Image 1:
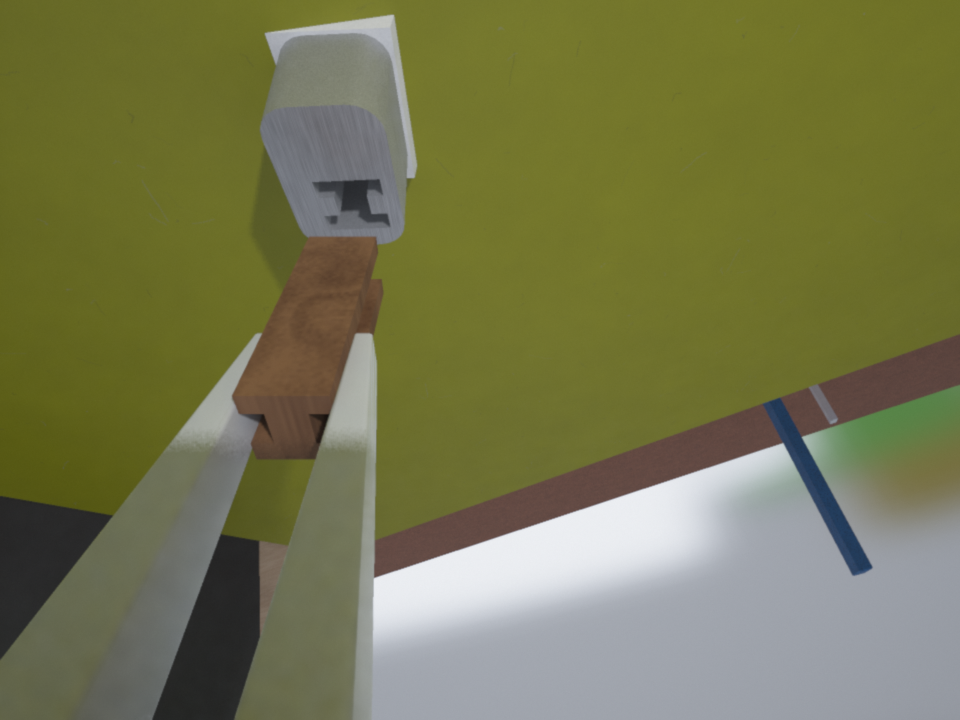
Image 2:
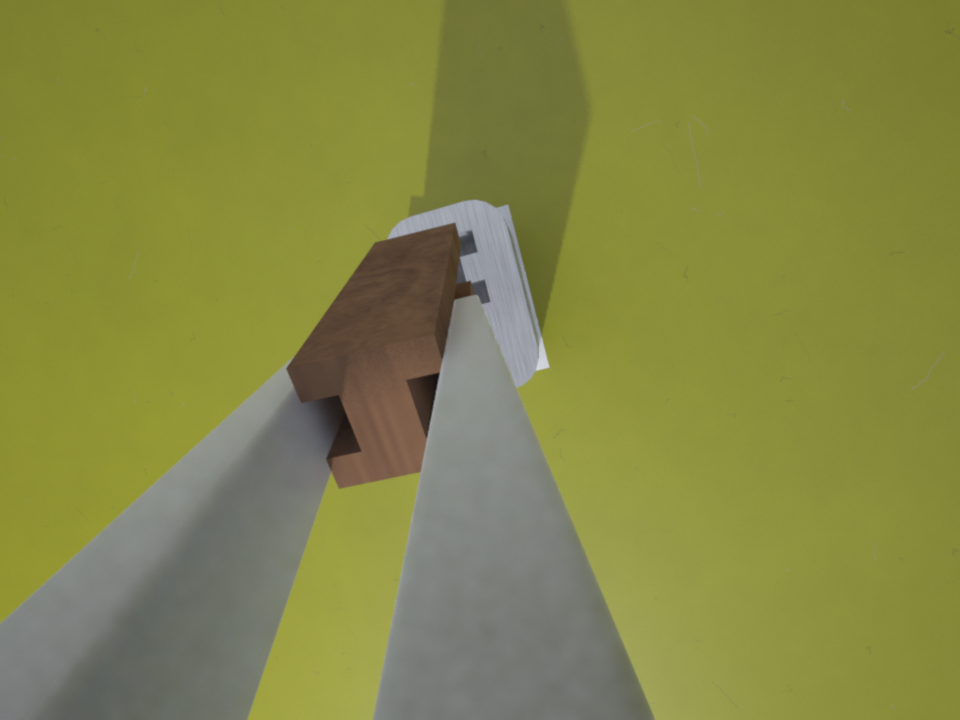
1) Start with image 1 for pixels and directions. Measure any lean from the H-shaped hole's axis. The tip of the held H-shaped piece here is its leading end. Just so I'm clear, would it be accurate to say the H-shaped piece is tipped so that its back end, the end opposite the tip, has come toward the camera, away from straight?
Yes

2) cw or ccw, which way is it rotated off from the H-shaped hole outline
cw

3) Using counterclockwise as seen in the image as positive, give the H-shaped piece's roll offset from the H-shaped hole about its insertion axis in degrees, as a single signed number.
-2

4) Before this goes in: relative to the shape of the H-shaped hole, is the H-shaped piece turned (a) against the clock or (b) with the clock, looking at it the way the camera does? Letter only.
b

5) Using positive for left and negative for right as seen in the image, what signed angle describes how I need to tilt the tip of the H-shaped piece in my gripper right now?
7°

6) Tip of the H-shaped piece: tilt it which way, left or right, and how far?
7° to the left
